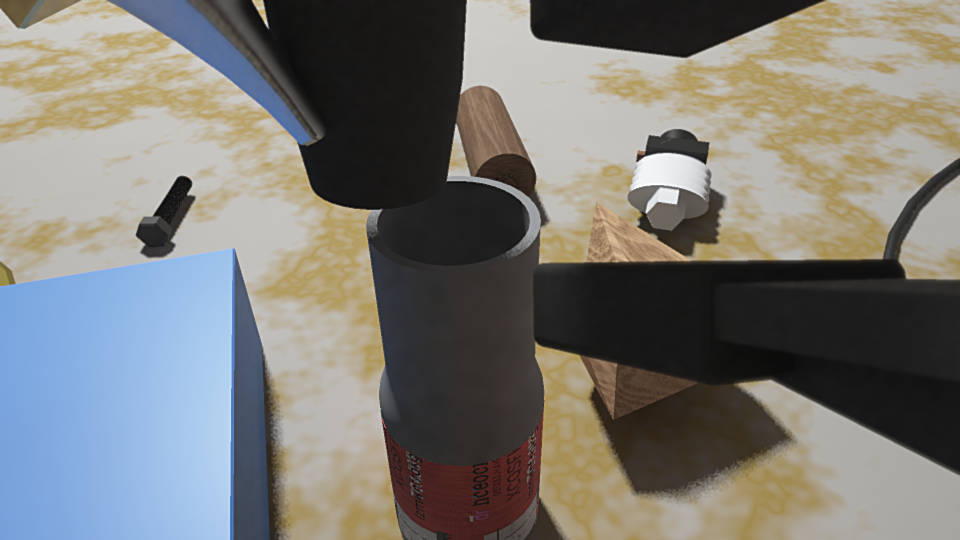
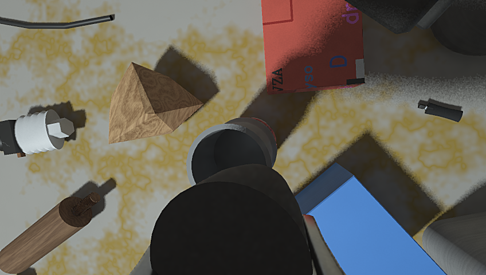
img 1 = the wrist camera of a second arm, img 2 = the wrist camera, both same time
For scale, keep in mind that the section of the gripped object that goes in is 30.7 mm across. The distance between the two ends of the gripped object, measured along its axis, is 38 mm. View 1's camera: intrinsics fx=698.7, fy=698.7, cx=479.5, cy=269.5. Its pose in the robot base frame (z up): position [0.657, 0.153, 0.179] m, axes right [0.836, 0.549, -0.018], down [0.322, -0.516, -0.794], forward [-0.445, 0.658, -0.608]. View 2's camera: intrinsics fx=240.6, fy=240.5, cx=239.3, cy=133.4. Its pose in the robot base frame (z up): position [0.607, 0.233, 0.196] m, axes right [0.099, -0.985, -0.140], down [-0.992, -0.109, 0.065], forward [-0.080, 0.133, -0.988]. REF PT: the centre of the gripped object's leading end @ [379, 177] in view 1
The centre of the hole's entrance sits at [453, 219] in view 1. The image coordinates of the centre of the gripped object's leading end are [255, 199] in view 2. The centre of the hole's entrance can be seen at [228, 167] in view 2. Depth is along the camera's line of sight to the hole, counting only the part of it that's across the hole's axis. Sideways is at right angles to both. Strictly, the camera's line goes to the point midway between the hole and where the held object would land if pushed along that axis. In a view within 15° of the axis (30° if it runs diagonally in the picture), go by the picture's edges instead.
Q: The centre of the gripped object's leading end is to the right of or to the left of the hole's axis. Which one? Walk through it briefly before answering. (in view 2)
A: Leading end at [255, 199], hole at [228, 167]
Gap along the axis ≈ 14.3 mm
Pushed straight in, it lands at [258, 187]
Its miss has a component of 36.1 px to the right
Scale that way ≈ 2.47 px/mm
Offset = 36.1 / 2.47 = 14.6 mm
So: right
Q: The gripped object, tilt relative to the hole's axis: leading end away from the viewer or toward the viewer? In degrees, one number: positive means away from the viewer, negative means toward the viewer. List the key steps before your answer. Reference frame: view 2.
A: If it were straight, the gripped object would be seen about 19° from end-on
It's seen about 21° from end-on
Its rear end leans 21 - 19 = 2° away from the viewer, so its leading end points toward the viewer
So: -2
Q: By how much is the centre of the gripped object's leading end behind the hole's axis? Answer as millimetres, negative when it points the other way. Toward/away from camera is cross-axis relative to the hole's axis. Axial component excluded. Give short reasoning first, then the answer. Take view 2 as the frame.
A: View 2: leading end at [255, 199], hole at [228, 167]
View 1: leading end at [379, 177], hole at [453, 219]
Let g be the gap along the axis, d the offset away from view 2's camera, and s the offset to the right in view 2
s ≈ 14.6 mm
In view 2 it looks 1.6 mm out along the axis: 0.27 g + 0.93 d - 0.26 s = 1.6
In view 1 it looks 8.4 mm out along the axis: 0.84 g + 0.46 d - 0.29 s = 8.4
Solving: g = 14.1 mm, d = 1.7 mm
So: 1.7
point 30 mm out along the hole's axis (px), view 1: [446, 78]
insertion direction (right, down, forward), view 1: [0.02, 0.79, 0.61]
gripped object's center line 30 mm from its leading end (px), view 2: [234, 243]
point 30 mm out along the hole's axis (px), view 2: [208, 188]
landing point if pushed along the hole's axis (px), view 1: [387, 240]
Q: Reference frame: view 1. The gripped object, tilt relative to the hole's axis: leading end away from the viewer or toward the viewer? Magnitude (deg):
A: toward, 4 degrees
